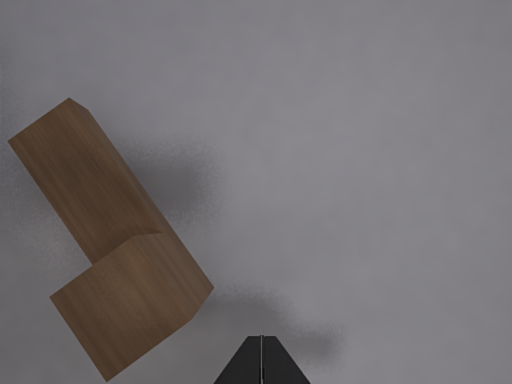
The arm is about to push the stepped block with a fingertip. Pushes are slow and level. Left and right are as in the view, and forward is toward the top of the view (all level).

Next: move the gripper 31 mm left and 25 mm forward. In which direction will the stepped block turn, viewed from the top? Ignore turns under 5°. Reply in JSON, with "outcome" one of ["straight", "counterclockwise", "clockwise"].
{"outcome": "straight"}
